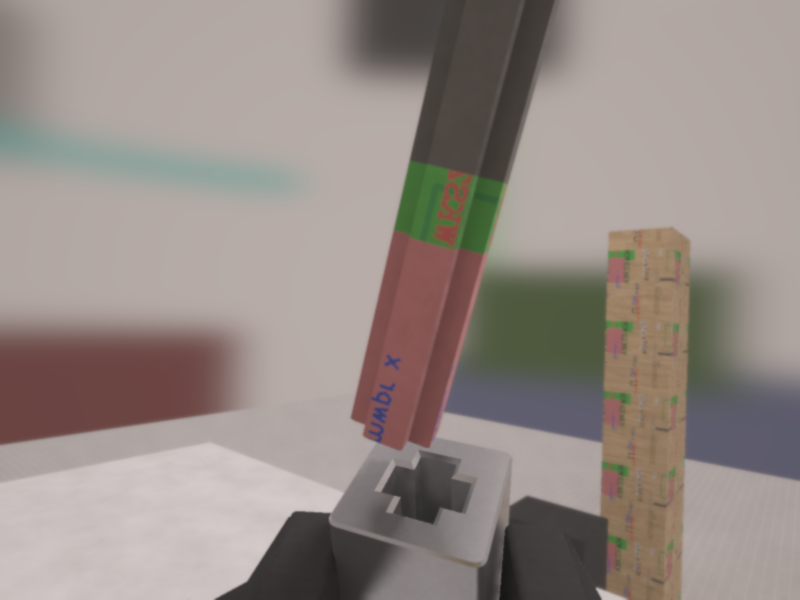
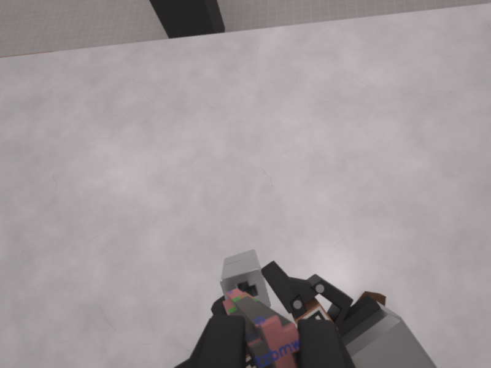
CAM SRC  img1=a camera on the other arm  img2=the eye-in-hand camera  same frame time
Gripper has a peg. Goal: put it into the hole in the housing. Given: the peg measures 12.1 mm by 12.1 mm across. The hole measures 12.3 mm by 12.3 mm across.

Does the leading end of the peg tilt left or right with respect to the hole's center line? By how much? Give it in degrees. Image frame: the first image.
15° left

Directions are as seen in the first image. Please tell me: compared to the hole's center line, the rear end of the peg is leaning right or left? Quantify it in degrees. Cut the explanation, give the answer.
15° right

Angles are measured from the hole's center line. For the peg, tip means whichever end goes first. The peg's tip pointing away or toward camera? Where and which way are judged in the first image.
toward

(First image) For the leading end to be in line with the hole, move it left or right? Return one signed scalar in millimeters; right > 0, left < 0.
4.4

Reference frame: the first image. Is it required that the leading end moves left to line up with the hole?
no

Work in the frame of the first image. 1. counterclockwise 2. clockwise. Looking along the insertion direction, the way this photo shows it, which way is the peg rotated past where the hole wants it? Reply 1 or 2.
1

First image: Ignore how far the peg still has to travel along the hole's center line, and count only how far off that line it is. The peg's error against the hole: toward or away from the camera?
Away

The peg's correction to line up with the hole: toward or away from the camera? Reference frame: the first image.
Toward
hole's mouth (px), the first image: (426, 484)
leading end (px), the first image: (394, 427)
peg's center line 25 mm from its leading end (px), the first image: (436, 264)
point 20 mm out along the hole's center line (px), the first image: (423, 368)
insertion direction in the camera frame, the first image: [0.04, 0.92, 0.39]
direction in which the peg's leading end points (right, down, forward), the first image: [-0.23, 0.94, 0.25]
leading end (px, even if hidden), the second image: (235, 302)
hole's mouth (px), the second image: (245, 294)
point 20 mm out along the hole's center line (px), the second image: (246, 310)
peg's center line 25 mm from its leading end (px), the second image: (242, 309)
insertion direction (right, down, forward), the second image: [-0.02, -0.03, 1.00]
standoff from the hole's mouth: 8.5 mm
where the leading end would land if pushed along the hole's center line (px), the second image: (235, 295)
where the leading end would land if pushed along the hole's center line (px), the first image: (397, 472)

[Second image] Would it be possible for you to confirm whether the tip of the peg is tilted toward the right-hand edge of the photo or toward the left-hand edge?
It is tilted toward the left-hand edge.

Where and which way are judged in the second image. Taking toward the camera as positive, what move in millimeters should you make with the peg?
0.6 mm
